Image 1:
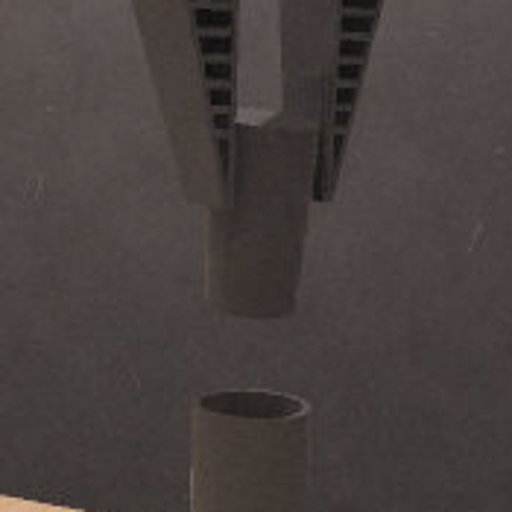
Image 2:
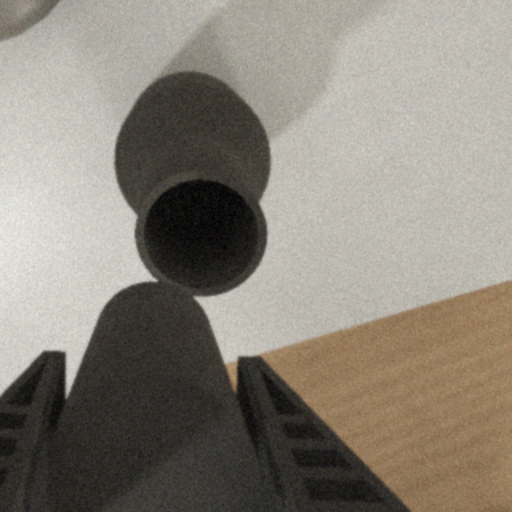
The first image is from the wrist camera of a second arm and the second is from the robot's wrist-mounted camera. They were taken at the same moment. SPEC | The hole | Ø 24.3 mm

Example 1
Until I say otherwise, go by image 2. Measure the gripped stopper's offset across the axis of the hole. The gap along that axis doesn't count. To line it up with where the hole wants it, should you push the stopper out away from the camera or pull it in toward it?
Pull in
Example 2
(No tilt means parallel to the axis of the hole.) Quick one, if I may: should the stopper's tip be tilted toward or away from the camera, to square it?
Toward
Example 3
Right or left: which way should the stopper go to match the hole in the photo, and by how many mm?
Right, 10 mm
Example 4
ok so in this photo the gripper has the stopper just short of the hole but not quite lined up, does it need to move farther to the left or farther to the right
farther to the right
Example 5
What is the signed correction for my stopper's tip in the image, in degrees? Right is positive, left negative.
2°
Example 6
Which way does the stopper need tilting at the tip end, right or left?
Right
